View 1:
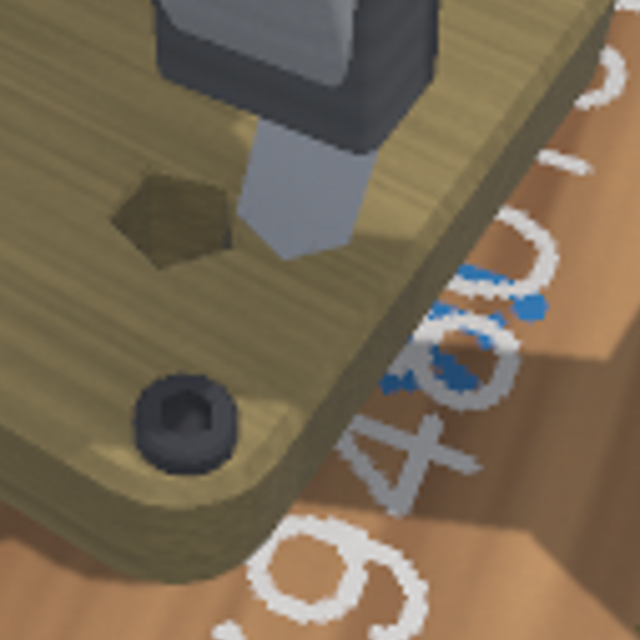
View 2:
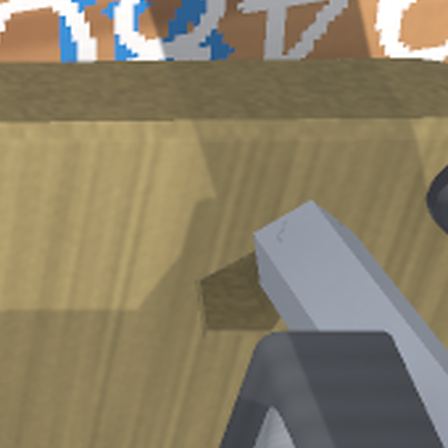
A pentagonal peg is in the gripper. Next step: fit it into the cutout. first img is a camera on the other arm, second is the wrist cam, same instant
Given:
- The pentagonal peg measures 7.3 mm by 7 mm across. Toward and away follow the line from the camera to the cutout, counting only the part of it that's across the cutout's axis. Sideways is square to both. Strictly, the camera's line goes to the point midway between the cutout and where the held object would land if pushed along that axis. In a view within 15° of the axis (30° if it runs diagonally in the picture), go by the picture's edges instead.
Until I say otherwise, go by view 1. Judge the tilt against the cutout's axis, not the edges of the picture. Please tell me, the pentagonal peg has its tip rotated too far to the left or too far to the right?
Too far to the left.

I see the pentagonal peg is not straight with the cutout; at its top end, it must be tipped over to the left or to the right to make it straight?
It must be tipped to the left.

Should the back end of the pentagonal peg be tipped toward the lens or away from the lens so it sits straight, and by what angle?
Away from the lens, 3°

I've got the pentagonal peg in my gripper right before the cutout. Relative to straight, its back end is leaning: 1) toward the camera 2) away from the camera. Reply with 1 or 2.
1

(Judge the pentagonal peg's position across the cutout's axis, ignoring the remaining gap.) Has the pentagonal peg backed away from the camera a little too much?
No

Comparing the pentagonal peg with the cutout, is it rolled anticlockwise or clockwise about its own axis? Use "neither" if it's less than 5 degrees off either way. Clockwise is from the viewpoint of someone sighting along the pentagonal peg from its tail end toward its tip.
neither

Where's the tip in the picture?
(295,216)

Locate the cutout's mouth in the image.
(176,214)

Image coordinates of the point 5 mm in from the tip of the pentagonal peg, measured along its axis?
(308,169)

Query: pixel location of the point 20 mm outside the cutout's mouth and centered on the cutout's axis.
(186,5)

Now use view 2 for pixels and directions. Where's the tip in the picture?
(298,245)

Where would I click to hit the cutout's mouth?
(251,297)

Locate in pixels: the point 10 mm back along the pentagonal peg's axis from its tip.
(347,313)

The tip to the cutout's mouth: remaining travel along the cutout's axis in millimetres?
5.7 mm

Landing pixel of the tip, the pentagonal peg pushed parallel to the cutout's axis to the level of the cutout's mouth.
(275,203)

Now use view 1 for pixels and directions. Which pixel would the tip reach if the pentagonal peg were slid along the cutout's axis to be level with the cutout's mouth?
(289,270)

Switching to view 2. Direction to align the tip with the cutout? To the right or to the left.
Left

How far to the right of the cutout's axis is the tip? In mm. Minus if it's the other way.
+4.7

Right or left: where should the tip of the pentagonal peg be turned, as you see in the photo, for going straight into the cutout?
right
